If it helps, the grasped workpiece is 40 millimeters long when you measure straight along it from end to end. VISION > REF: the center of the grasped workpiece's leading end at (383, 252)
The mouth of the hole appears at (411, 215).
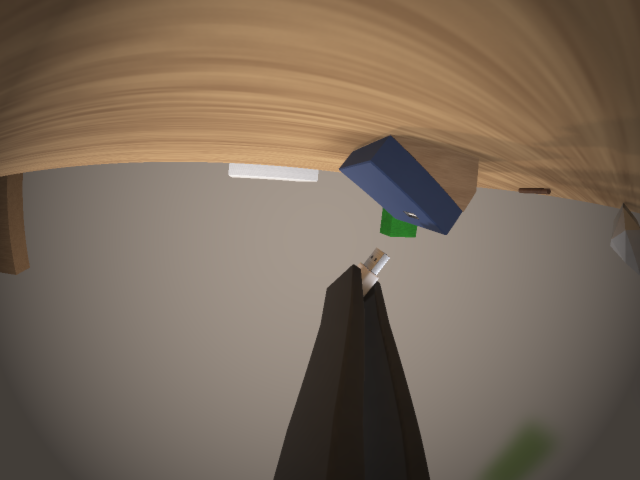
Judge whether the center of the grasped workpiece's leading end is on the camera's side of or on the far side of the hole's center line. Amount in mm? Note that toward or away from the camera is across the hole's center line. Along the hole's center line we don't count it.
Hard to tell from this view: probably between 7.0 mm to the camera's side and 4.0 mm to the far side. A closer look or another angle would help.

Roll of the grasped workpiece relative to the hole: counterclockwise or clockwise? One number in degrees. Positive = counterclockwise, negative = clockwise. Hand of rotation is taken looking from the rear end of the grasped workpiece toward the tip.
0

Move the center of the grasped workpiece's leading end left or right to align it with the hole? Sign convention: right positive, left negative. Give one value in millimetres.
0.1

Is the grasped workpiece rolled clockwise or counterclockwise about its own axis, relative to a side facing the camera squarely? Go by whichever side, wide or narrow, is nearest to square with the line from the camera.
Clockwise
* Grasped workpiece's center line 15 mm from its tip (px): (366, 273)
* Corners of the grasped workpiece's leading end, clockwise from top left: (376, 247), (384, 252), (390, 257), (381, 251)
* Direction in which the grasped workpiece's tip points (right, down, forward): [0.60, -0.79, -0.08]
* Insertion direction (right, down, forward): [0.61, -0.79, -0.08]
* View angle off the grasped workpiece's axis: 88 degrees
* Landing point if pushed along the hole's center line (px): (410, 215)
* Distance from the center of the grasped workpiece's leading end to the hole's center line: 0.2 mm
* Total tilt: 0 degrees
